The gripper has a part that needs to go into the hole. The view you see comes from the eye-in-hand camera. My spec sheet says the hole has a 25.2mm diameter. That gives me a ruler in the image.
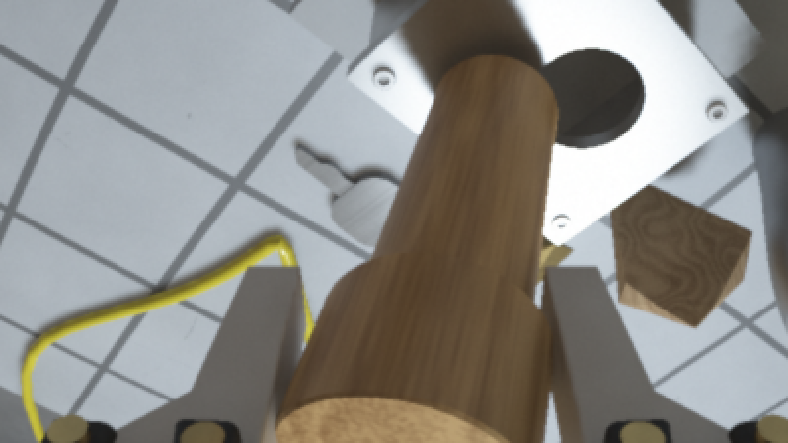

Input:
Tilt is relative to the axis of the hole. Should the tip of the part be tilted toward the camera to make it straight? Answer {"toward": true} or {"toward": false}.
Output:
{"toward": true}

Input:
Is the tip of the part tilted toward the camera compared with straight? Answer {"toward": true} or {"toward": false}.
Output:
{"toward": false}
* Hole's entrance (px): (587, 100)
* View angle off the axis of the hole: 34 degrees
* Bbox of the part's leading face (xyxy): [445, 60, 548, 150]
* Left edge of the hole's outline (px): (527, 112)
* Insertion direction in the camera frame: [0.01, -0.68, 0.73]
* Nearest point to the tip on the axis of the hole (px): (590, 111)

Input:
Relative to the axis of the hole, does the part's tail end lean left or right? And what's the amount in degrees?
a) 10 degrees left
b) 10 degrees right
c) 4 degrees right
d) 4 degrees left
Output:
a

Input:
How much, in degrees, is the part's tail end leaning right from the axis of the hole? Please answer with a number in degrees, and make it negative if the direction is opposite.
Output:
-10
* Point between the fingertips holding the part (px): (422, 298)
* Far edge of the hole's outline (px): (594, 148)
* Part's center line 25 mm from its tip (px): (479, 176)
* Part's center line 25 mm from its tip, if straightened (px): (505, 184)
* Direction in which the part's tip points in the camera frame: [0.20, -0.63, 0.75]

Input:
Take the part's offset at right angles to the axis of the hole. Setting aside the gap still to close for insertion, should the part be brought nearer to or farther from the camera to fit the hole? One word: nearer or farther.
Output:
farther

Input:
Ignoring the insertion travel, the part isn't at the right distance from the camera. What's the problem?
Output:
It's too close to the camera.
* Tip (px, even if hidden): (496, 106)
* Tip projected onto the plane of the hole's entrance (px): (495, 95)
